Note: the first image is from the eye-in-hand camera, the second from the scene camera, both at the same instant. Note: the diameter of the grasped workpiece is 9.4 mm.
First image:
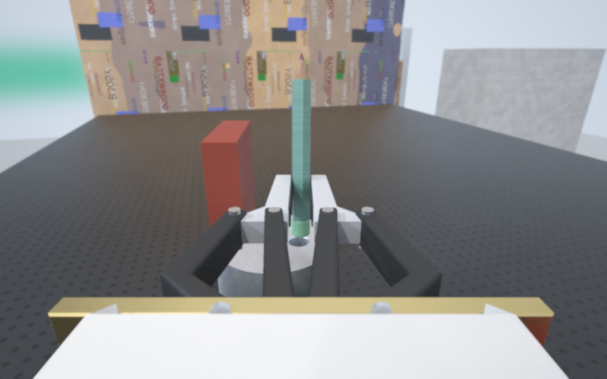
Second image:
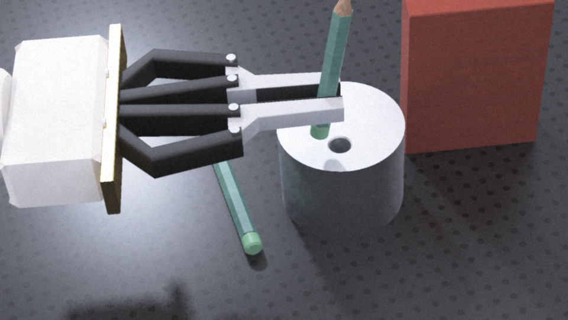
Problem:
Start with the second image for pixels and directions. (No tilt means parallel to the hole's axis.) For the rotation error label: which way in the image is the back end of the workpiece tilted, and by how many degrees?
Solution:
Right, 10°
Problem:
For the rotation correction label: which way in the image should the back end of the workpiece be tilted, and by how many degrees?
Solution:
Left, 10°
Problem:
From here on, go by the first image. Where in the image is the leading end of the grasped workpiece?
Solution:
(300, 235)
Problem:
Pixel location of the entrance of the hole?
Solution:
(298, 240)
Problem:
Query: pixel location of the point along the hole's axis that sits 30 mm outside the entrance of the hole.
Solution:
(298, 190)
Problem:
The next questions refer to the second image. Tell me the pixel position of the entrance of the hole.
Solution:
(340, 144)
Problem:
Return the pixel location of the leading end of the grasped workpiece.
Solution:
(318, 134)
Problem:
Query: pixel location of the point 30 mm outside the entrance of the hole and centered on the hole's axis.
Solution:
(338, 100)
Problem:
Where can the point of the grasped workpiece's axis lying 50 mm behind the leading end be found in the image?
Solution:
(334, 56)
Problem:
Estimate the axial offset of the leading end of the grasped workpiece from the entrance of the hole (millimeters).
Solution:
9 mm
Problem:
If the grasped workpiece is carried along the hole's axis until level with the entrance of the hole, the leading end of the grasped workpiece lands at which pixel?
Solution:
(319, 148)
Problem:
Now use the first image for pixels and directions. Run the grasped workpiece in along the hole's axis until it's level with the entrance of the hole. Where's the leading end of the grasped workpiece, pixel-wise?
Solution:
(300, 250)
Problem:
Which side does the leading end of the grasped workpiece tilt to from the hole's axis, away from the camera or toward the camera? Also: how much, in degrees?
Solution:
Toward, 10°
